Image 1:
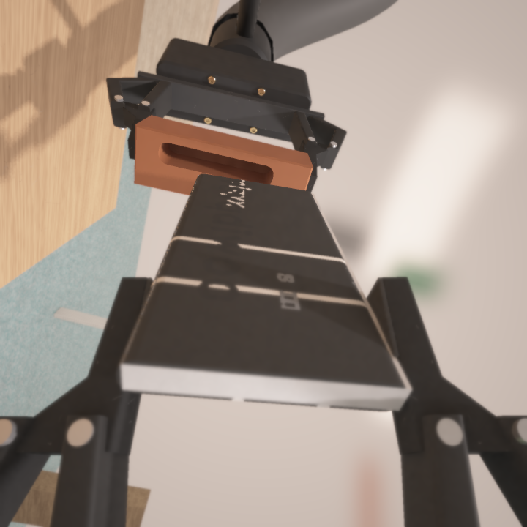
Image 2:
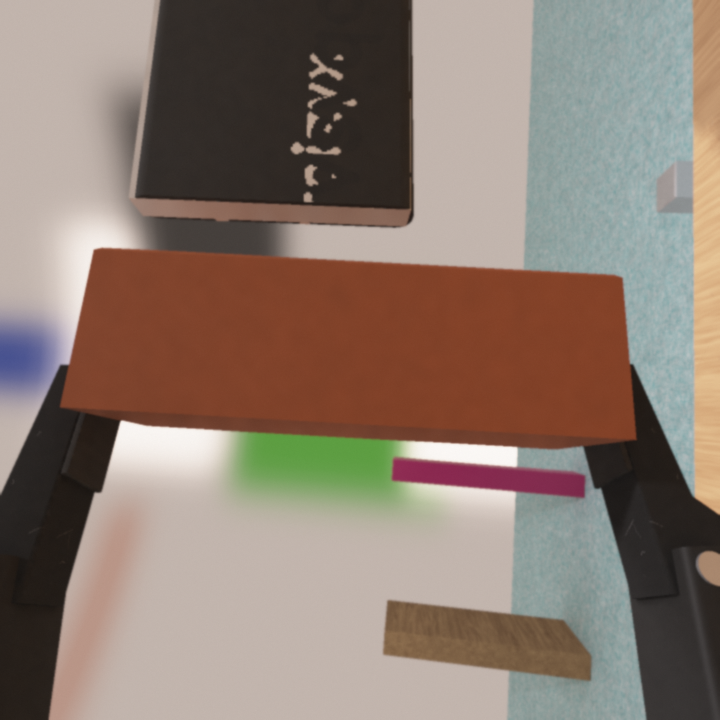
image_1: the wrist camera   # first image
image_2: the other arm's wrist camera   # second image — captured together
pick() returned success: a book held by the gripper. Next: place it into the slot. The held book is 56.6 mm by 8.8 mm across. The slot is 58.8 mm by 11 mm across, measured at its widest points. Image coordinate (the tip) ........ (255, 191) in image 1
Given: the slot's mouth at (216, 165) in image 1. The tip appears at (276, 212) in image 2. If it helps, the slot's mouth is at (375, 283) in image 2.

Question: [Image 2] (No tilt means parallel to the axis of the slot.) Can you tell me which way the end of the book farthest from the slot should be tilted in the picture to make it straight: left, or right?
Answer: Right

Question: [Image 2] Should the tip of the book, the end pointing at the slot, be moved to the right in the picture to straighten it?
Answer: No

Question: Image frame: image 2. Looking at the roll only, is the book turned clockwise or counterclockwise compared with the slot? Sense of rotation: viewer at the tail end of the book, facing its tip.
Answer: counterclockwise

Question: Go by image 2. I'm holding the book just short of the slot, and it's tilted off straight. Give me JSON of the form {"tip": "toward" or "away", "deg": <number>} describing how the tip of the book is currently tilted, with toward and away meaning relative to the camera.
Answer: {"tip": "away", "deg": 2}

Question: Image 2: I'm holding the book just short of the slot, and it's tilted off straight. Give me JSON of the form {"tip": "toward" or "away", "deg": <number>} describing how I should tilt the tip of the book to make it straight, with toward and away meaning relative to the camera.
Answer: {"tip": "toward", "deg": 2}

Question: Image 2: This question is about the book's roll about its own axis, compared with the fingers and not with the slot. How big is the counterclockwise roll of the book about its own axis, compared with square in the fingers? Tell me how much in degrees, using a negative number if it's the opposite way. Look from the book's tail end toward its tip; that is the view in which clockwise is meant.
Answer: -10

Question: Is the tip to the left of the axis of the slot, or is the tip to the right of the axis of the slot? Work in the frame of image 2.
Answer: left

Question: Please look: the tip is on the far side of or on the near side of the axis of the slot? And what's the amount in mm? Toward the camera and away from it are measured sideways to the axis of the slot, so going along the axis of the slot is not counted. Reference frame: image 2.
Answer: 5.5 mm to the far side

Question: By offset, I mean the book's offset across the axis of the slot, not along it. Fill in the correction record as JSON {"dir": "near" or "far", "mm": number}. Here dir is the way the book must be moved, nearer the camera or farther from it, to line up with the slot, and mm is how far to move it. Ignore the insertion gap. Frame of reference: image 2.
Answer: {"dir": "near", "mm": 5.5}

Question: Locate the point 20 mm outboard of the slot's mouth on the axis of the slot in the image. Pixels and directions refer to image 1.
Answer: (211, 177)

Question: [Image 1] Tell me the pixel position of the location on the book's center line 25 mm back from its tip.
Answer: (256, 210)

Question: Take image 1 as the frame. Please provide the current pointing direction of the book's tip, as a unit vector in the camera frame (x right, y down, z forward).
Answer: [-0.05, -0.52, 0.85]

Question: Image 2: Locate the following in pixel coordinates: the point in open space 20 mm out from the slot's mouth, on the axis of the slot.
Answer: (380, 191)

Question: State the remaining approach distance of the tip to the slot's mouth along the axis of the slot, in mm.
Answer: 15.8 mm

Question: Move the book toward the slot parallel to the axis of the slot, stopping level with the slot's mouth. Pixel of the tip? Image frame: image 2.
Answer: (268, 284)

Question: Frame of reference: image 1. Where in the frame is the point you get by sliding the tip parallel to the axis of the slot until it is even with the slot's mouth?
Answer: (256, 180)

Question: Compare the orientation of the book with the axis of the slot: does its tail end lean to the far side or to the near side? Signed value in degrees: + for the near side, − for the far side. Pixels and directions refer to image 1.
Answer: 2

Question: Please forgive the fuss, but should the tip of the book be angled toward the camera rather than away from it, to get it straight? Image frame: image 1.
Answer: Yes
